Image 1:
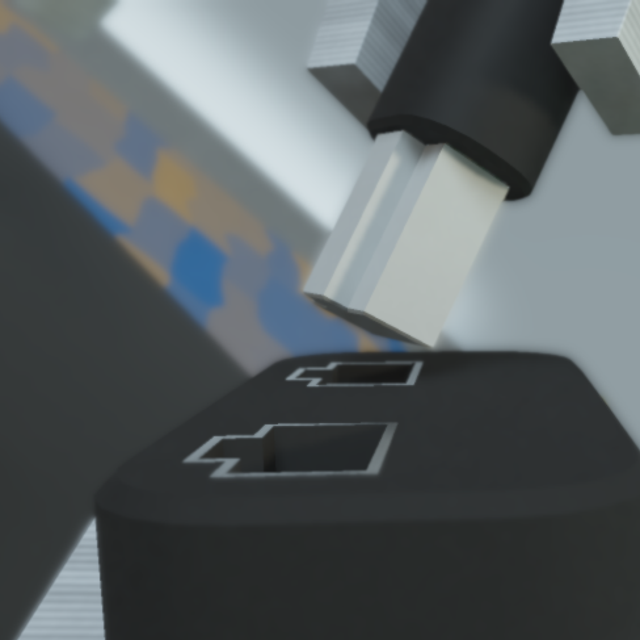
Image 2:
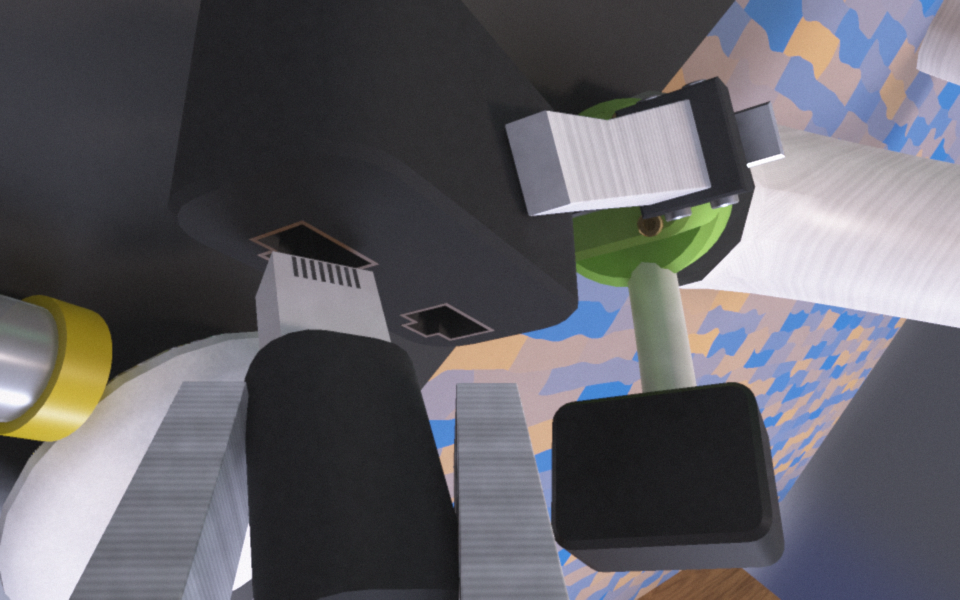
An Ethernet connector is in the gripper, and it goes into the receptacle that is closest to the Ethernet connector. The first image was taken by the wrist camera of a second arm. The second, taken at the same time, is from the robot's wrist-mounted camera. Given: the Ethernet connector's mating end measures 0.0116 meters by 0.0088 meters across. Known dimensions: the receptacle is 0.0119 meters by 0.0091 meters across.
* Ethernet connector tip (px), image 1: [369, 326]
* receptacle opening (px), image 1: [369, 373]
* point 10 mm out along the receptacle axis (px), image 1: [365, 251]
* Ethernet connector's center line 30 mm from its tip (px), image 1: [518, 13]
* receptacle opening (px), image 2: [316, 251]
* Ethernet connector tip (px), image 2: [314, 282]
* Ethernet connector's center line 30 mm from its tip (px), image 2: [351, 503]
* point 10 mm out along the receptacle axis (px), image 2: [310, 333]
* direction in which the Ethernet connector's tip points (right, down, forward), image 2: [-0.26, -0.64, 0.72]
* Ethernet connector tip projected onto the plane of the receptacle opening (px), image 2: [316, 251]
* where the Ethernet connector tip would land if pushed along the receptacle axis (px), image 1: [370, 373]
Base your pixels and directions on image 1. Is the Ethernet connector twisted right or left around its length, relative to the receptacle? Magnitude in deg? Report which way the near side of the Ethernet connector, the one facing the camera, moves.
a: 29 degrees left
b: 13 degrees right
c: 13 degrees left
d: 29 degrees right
d
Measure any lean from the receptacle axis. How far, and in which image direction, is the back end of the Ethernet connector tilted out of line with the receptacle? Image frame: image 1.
27° to the right
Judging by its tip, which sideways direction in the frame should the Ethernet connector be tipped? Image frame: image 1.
Right
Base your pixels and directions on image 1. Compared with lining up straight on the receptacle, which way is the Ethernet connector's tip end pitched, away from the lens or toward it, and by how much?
Toward the lens, 12°
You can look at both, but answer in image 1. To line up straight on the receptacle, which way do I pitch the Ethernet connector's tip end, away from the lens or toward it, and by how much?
Away from the lens, 12°
